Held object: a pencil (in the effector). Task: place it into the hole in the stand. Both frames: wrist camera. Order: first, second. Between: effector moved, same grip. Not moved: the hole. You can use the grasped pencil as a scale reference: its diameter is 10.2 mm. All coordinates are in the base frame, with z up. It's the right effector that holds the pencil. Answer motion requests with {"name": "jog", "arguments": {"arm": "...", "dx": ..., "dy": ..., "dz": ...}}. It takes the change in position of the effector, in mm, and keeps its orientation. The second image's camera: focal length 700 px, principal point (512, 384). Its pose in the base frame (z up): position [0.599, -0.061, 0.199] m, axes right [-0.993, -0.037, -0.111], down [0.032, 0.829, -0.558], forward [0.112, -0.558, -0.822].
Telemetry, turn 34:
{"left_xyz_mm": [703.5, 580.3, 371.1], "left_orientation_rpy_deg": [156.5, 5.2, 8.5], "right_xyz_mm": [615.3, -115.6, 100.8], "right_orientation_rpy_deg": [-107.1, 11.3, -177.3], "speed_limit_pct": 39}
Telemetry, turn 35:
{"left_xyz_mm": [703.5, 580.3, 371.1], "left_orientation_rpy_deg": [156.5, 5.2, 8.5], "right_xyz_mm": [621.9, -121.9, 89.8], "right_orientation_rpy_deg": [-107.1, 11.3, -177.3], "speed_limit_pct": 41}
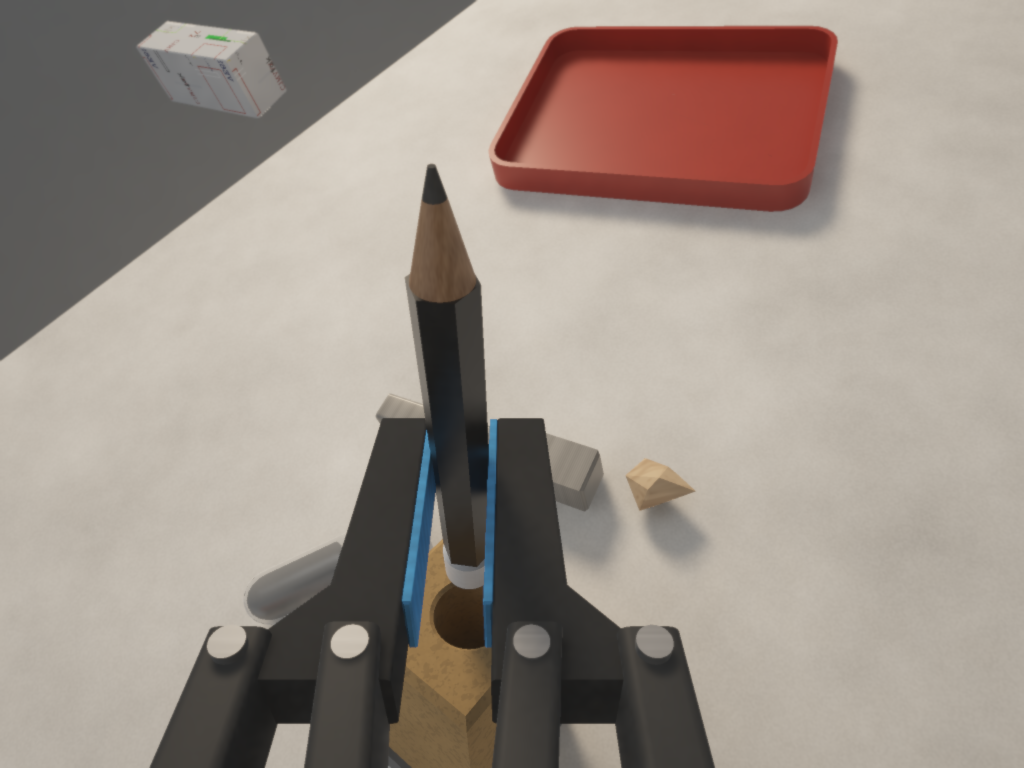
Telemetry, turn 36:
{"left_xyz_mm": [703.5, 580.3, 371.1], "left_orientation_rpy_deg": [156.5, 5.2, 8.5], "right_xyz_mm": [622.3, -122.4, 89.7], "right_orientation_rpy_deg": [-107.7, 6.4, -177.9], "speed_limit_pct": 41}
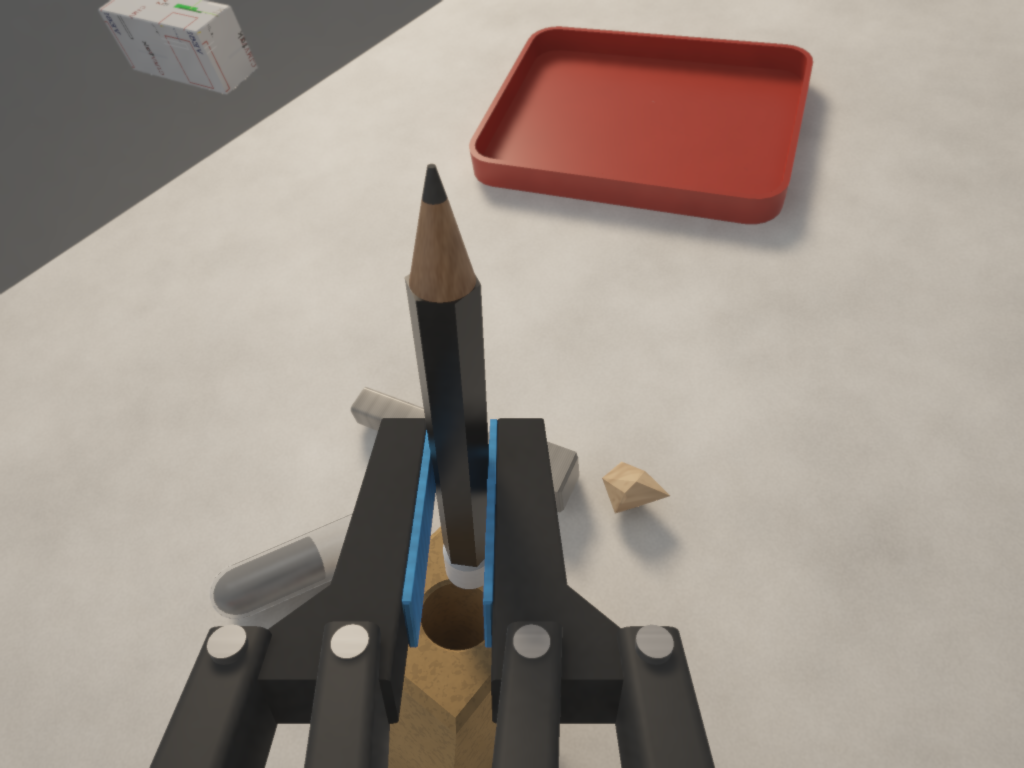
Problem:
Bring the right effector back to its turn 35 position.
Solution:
{"name": "jog", "arguments": {"arm": "right", "dx": -0.4, "dy": 0.5, "dz": 0.1}}
